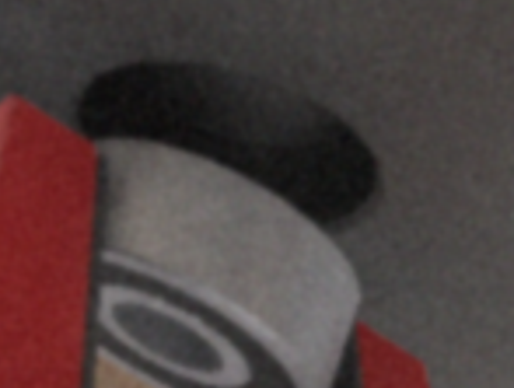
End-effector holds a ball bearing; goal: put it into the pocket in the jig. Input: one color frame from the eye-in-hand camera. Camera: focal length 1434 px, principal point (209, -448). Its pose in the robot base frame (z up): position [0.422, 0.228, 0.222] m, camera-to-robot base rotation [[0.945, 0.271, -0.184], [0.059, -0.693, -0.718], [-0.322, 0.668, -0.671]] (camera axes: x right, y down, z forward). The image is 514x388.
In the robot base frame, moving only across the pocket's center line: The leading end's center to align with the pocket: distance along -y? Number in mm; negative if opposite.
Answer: -2
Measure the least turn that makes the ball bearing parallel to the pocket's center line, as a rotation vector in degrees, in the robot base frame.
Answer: [-3, 10, -1]
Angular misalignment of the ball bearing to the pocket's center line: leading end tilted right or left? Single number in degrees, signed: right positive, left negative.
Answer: 10
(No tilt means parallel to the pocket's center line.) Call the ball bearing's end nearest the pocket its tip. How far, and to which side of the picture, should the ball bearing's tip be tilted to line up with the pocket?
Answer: 10° to the left
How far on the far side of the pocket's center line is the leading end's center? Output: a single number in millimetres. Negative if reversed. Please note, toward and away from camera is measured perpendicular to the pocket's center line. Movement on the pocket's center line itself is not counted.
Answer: 2
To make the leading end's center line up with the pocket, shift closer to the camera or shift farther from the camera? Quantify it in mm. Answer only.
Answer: Closer, 2 mm
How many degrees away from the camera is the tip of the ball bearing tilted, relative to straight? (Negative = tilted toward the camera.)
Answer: -3°
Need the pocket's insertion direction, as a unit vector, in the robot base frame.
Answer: [-0.09, -0.10, -0.99]
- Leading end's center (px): (210, 234)
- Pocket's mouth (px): (222, 156)
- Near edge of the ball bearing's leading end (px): (224, 168)
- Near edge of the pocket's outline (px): (240, 76)
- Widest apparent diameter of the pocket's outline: 309 px
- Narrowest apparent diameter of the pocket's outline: 152 px
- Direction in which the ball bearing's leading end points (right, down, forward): [0.39, -0.61, 0.69]
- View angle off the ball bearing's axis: 69 deg
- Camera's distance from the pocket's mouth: 12.2 cm
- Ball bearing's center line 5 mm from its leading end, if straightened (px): (195, 300)
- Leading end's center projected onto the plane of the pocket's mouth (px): (225, 168)
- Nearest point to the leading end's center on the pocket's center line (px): (207, 221)
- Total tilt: 11 deg
